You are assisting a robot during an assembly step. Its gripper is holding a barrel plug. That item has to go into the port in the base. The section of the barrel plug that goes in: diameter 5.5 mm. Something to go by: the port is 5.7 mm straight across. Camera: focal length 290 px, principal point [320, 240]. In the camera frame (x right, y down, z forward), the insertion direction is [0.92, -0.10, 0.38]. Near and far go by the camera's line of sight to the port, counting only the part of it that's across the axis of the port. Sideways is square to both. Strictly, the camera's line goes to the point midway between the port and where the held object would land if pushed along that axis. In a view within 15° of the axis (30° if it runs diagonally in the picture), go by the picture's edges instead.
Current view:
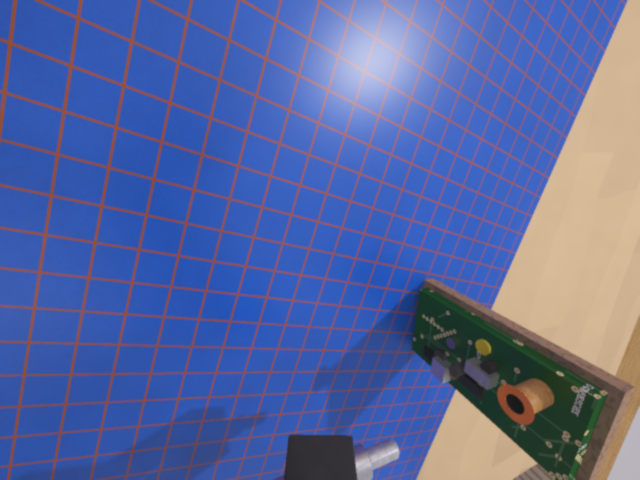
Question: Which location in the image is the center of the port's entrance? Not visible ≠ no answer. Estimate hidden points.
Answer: [514, 404]
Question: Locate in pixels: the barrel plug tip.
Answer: [395, 447]
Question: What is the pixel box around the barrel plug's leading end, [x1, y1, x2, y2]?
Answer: [392, 440, 399, 454]
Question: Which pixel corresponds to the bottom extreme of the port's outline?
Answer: [522, 414]
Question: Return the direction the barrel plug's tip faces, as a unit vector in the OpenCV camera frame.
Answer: [0.93, -0.13, 0.34]
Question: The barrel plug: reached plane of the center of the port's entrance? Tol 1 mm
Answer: no
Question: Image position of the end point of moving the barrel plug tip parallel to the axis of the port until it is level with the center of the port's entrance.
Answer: [470, 412]
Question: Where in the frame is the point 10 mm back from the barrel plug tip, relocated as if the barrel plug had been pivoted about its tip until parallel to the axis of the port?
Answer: [368, 459]
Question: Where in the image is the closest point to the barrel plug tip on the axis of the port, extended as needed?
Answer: [431, 444]
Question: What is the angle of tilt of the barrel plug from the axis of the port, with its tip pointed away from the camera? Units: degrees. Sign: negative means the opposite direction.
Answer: -3
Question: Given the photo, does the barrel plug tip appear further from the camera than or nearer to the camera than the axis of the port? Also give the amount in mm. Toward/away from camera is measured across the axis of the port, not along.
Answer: 20.4 mm further
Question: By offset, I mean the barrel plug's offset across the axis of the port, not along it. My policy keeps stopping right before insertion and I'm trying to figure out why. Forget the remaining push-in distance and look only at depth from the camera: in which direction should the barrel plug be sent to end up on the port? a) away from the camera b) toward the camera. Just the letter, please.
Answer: b
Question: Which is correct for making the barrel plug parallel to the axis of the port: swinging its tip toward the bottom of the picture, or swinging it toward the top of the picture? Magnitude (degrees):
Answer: 1 degree up
